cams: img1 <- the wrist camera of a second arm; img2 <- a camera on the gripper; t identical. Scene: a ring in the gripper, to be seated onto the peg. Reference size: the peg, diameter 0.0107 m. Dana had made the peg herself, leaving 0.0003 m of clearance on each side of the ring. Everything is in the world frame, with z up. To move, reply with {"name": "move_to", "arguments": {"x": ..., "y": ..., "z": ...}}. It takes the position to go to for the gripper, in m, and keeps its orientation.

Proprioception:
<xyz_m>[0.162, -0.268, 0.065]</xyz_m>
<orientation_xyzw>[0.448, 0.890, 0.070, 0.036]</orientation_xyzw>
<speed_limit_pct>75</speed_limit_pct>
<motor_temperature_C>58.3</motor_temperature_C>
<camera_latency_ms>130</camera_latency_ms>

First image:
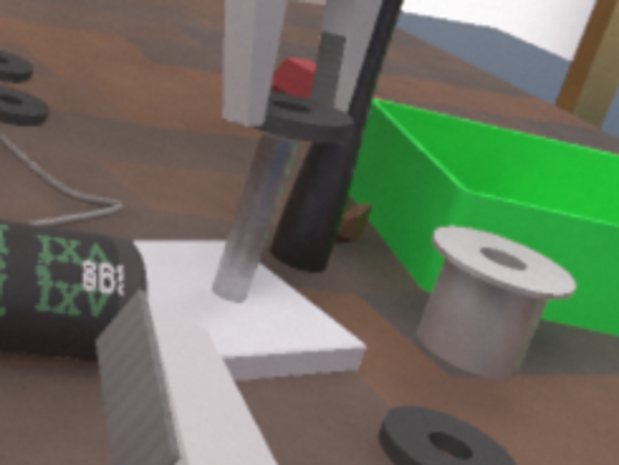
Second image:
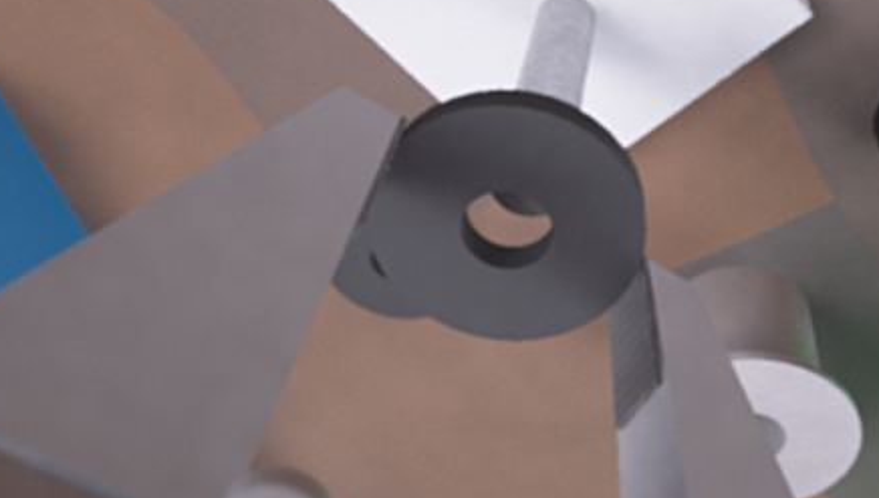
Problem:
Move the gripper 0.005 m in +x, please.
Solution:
{"name": "move_to", "arguments": {"x": 0.167, "y": -0.268, "z": 0.065}}
